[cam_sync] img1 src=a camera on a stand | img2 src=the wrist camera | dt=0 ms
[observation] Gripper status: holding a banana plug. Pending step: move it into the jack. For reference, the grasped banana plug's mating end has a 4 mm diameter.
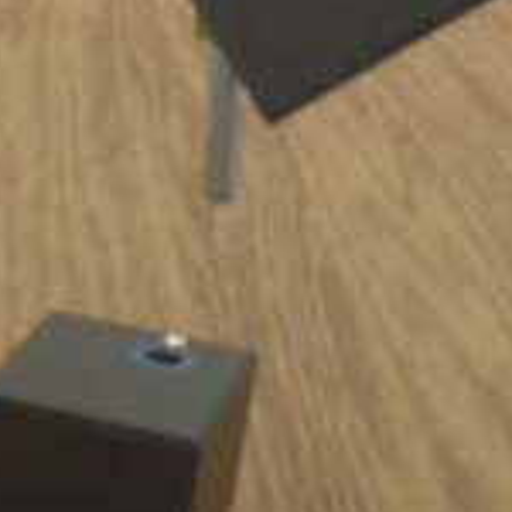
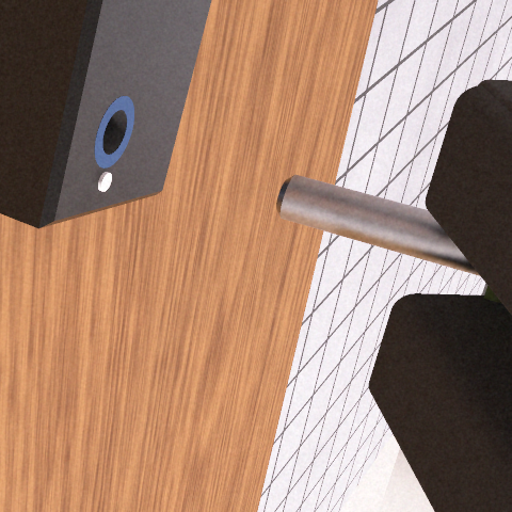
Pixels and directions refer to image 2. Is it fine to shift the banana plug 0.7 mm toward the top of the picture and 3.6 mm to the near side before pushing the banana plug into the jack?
Not yet. That move goes the wrong way. Swing the banana plug's back end 3° toward the bottom of the picture and 5° to the near side, pivoting on its tip. Shift the banana plug 0.7 mm toward the top of the picture and 3.6 mm to the far side. Then push it straight in.
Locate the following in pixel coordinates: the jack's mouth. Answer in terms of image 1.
(164, 357)
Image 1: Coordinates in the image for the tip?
(221, 201)
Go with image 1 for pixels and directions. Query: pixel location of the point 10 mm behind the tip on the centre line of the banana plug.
(225, 110)
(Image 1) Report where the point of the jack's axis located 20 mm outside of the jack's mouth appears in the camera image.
(190, 187)
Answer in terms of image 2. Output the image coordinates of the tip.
(282, 194)
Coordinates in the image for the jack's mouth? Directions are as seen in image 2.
(114, 132)
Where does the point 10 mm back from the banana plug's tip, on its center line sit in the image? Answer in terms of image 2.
(398, 227)
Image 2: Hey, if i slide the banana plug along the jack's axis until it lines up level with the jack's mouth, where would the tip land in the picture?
(97, 133)
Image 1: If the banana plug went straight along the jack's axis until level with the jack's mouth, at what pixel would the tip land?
(195, 364)
